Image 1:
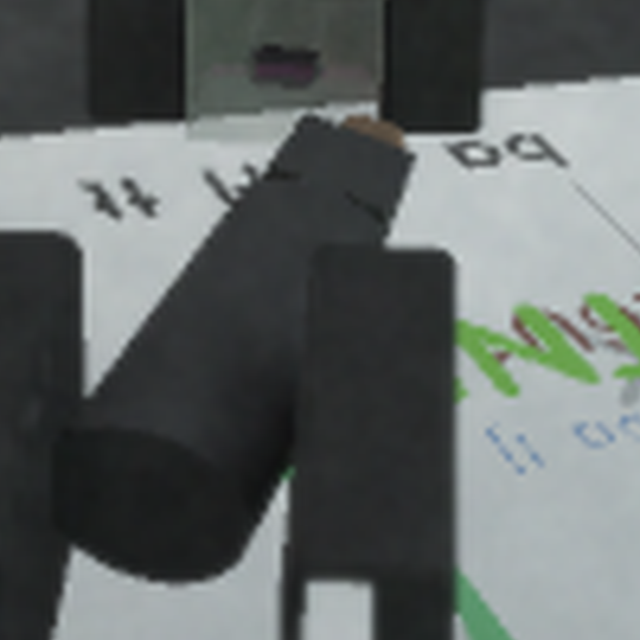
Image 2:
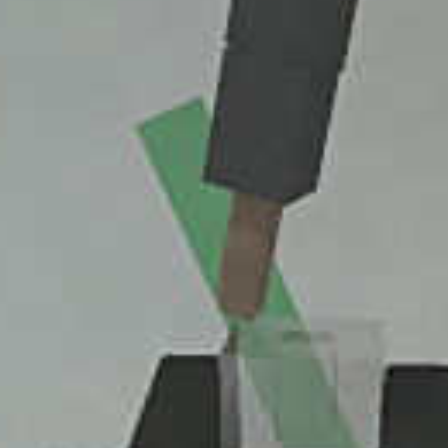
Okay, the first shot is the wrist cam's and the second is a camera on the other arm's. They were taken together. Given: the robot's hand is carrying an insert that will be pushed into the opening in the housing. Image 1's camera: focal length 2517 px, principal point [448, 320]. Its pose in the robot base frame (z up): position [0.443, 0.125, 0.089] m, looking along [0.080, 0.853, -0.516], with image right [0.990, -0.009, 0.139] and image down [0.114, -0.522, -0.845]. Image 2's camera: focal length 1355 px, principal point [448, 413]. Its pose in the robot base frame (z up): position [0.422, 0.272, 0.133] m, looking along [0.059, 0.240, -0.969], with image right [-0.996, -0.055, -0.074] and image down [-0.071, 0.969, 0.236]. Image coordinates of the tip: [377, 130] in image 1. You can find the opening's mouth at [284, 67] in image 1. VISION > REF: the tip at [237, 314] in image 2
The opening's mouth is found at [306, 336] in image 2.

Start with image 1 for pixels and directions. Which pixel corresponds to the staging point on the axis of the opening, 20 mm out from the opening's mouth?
[274, 159]
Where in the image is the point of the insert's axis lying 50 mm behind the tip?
[222, 380]
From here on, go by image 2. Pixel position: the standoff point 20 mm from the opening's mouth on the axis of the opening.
[307, 128]
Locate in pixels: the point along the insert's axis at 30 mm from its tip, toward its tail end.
[292, 10]
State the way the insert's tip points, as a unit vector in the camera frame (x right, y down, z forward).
[-0.23, 0.89, 0.39]
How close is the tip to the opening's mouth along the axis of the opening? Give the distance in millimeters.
0.5 mm
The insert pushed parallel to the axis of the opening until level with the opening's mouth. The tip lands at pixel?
[237, 319]
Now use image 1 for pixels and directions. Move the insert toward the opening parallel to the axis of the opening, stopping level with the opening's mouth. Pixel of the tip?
[377, 128]
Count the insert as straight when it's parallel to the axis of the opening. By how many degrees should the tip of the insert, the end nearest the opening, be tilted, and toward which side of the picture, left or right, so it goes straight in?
10.6° to the left
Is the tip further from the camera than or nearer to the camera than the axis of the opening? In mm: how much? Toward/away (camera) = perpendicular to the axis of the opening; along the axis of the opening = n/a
Further, 4.5 mm
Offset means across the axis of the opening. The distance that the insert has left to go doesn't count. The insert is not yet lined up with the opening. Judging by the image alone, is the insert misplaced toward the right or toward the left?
Toward the right
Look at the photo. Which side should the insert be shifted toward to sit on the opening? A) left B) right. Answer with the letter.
A
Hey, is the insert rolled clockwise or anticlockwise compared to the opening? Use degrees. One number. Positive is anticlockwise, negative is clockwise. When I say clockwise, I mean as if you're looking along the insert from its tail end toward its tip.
-16.1
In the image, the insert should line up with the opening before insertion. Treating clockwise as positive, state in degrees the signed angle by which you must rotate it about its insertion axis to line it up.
-16.1°
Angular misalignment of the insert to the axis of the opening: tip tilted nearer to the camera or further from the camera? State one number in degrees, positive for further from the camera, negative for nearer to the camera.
2.0
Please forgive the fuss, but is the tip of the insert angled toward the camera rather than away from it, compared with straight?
No
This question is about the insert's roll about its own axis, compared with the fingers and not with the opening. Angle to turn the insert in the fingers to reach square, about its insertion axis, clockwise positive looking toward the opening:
-16.2°
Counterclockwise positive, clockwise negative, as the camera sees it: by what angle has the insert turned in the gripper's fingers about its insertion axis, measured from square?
-16.2°
